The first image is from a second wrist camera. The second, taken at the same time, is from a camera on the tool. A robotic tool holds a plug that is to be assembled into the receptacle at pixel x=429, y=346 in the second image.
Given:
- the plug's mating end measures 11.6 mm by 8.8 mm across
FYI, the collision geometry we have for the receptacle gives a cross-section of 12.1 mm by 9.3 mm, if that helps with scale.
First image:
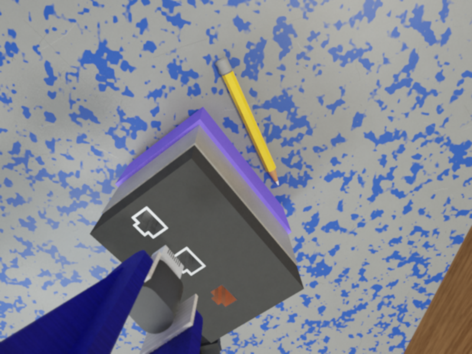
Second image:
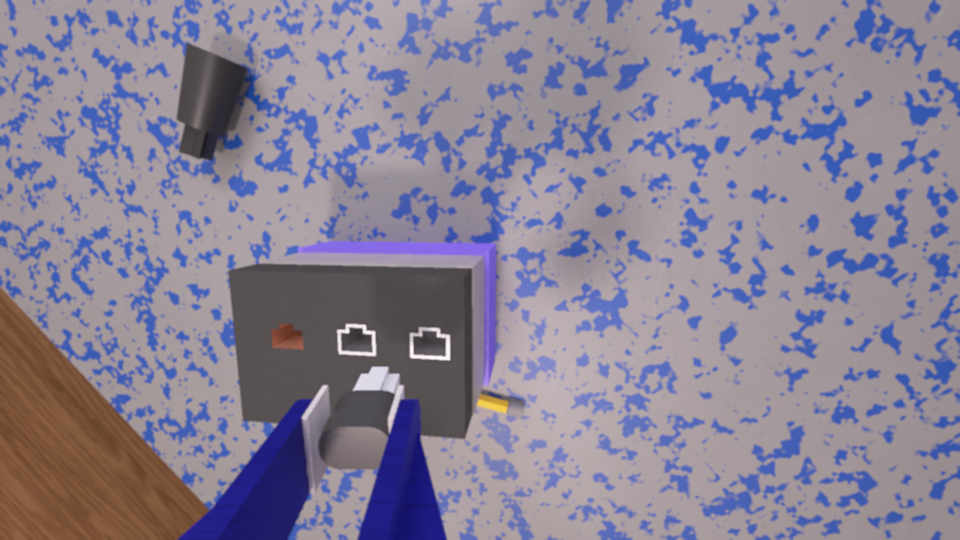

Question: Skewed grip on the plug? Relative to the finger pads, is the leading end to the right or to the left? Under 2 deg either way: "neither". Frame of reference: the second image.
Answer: neither

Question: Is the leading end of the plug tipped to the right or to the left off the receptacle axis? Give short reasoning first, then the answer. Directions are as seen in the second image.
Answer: Leading end at [381, 383]
30 mm back along its center line: [357, 442]
If it were straight, that would be at [338, 433]
The difference has a component of 18.2 px to the right
At about 3.88 px/mm, that's 18.2 / 3.88 = 4.7 mm
Its back end leans asin(4.7 / 30) = 9° that way, so its leading end points to the left
Answer: Left

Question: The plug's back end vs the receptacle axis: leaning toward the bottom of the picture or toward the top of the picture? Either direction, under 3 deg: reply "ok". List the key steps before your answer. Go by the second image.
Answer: Leading end at [381, 383]
30 mm back along its center line: [357, 442]
If it were straight, that would be at [338, 433]
The difference has a component of 8.0 px toward the bottom of the picture
At about 3.77 px/mm, that's 8.0 / 3.77 = 2.1 mm
Its back end leans asin(2.1 / 30) = 4° that way, so its leading end points toward the top of the picture
Answer: Down

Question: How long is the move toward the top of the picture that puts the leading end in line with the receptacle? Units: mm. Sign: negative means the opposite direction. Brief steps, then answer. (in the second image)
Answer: Leading end at [381, 383], receptacle at [429, 346]
Gap along the axis ≈ 20.3 mm
Pushed straight in, it lands at [401, 359]
Its miss has a component of 15.0 px toward the bottom of the picture
Scale that way ≈ 2.7 px/mm
Offset = 15.0 / 2.7 = 5.6 mm
Answer: 5.6
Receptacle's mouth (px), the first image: [150, 222]
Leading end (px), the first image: [168, 259]
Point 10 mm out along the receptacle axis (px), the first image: [145, 235]
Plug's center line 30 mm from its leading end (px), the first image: [150, 305]
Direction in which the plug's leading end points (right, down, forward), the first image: [0.00, -0.24, 0.97]
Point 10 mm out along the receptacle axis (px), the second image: [422, 356]
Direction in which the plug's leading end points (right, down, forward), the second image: [0.00, -0.24, 0.97]
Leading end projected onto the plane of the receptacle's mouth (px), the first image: [175, 232]
